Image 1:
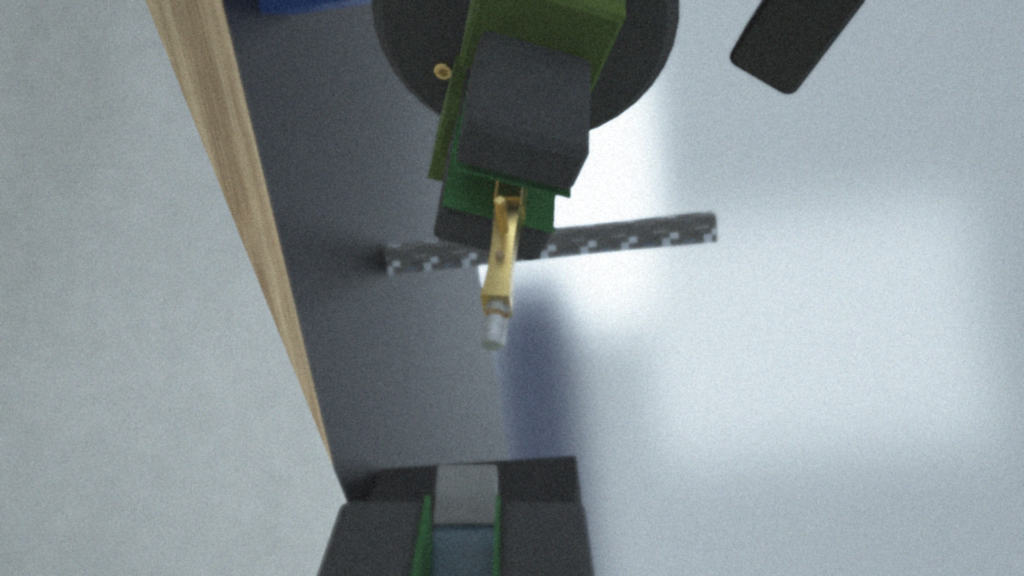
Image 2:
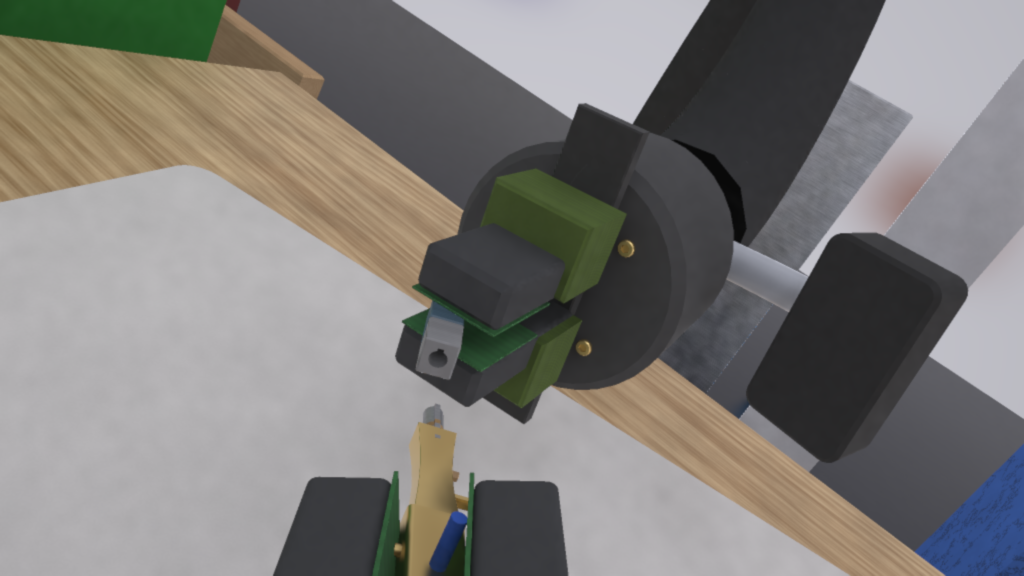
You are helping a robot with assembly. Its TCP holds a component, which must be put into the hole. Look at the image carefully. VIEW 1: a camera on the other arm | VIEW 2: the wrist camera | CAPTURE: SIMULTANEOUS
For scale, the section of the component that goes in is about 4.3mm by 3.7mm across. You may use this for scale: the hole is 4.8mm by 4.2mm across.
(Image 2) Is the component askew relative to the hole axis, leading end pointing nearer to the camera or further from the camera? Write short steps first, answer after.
If it were straight, the component would be seen about 36° from end-on
It's seen about 31° from end-on
Its back end leans 36 - 31 = 5° nearer to the camera, so its leading end points further from the camera
Answer: further
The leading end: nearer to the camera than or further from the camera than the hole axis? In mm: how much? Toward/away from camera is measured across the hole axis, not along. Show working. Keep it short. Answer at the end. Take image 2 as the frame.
Image 2: leading end at (433, 414), hole at (437, 359)
Image 1: leading end at (491, 345), hole at (468, 474)
Let g be the gap along the axis, d the offset away from image 2's camera, and s the offset to the right in image 2
s ≈ 0.9 mm
In image 2 it looks 10.2 mm out along the axis: 0.53 g + 0.85 d = 10.2
In image 1 it looks 22.2 mm out along the axis: 0.91 g + 0.03 d + 0.41 s = 22.2
Solving: g = 24.1 mm, d = -3.0 mm
Answer: nearer, 3.0 mm
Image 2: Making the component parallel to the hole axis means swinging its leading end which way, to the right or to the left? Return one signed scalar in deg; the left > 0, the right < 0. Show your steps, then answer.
Leading end at (433, 414)
30 mm back along its center line: (431, 520)
If it were straight, that would be at (413, 533)
The difference has a component of 15.4 px to the right
At about 6.71 px/mm, that's 15.4 / 6.71 = 2.3 mm
Its back end leans asin(2.3 / 30) = 4° that way, so its leading end points to the left
Answer: -4
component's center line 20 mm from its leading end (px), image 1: (503, 255)
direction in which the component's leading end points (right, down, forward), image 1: [-0.10, 0.82, -0.56]
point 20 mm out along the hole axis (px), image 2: (428, 414)
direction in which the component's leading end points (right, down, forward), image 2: [-0.09, -0.37, 0.92]
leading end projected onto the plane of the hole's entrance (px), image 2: (444, 347)
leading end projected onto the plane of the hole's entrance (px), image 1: (488, 473)
